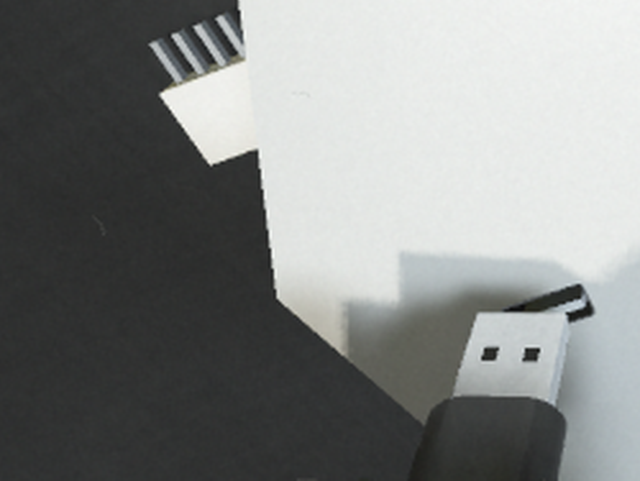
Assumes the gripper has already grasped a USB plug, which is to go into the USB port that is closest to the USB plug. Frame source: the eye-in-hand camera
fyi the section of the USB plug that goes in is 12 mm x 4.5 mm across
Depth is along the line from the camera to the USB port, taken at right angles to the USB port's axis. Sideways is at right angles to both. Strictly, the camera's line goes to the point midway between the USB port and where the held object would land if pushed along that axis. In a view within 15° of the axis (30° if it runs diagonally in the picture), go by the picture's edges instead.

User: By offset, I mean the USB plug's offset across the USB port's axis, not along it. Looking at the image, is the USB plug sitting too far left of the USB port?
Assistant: Yes
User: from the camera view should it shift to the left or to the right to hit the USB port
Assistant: to the right
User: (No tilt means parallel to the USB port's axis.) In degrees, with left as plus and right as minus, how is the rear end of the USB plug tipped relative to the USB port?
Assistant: -8°
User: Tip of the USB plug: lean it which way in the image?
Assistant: Right
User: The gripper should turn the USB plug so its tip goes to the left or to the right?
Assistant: So the tip goes to the right.
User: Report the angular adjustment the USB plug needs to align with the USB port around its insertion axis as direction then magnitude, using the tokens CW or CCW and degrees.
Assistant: CCW 23
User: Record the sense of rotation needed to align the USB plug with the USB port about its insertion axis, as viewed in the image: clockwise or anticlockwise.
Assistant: anticlockwise
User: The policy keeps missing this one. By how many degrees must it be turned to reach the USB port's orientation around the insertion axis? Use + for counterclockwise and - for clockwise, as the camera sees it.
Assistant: 23°
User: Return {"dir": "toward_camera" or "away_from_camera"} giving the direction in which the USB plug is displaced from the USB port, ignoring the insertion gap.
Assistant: {"dir": "toward_camera"}
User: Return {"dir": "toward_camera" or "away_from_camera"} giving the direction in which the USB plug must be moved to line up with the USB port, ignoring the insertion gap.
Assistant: {"dir": "away_from_camera"}
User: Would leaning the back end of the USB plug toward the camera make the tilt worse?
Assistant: No
